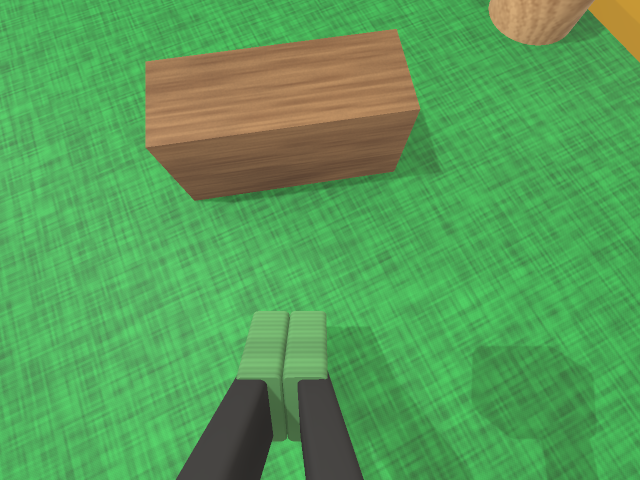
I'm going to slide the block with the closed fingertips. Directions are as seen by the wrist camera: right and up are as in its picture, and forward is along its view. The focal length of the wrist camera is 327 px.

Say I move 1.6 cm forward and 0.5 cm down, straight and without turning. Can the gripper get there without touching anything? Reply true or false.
true

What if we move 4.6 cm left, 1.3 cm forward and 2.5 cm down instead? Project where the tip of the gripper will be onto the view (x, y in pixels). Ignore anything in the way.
(168, 399)

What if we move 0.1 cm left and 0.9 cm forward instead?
(290, 333)

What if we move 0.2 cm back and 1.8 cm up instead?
(291, 287)
